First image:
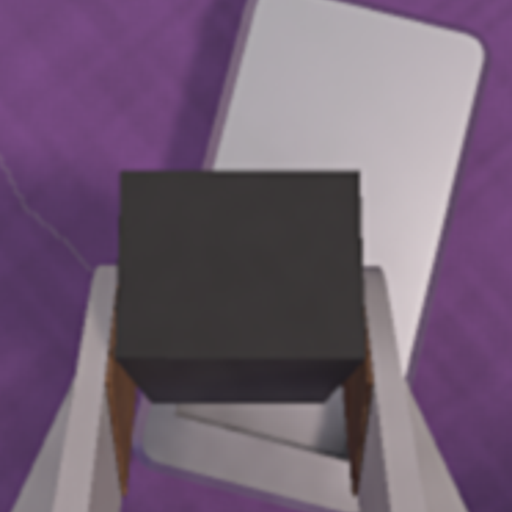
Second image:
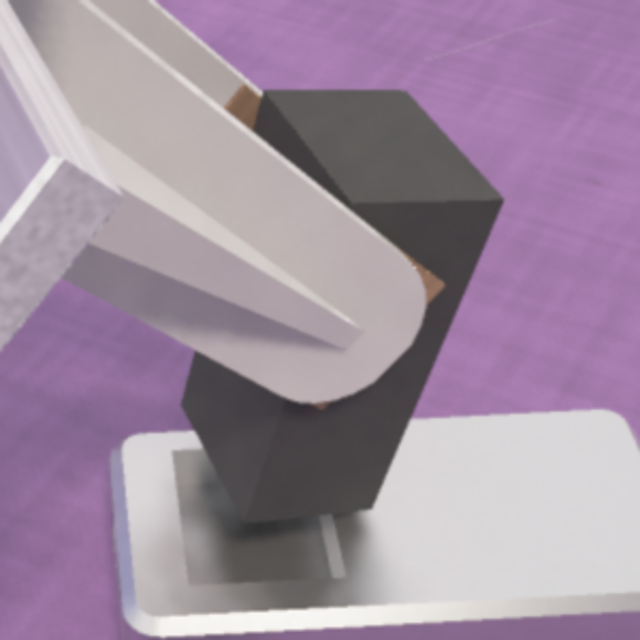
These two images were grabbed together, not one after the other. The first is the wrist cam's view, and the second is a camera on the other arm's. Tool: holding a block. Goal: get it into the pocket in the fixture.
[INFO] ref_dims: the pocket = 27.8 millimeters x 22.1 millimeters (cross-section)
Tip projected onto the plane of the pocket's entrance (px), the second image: (271, 473)
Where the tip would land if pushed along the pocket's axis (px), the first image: (237, 335)

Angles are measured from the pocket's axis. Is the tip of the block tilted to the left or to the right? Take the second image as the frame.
The tip is tilted to the left.

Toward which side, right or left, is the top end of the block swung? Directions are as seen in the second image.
right

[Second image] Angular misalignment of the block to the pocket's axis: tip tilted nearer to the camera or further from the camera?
Nearer

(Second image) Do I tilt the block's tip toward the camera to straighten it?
No.
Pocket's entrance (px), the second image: (255, 510)

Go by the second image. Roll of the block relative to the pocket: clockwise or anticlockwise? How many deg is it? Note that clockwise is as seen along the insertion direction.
15 deg anticlockwise

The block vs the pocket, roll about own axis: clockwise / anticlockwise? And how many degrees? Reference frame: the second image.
15 deg anticlockwise
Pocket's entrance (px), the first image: (278, 369)
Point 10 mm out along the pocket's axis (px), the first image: (281, 374)
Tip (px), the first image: (237, 336)
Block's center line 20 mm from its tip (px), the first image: (238, 312)

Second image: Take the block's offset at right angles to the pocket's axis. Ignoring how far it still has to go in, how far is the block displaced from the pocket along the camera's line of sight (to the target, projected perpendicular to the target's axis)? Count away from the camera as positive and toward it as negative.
+8.1 mm

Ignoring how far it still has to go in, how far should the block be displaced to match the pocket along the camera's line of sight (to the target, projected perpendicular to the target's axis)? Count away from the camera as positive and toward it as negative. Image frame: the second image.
-8.1 mm
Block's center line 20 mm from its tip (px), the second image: (311, 345)
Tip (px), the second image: (273, 456)
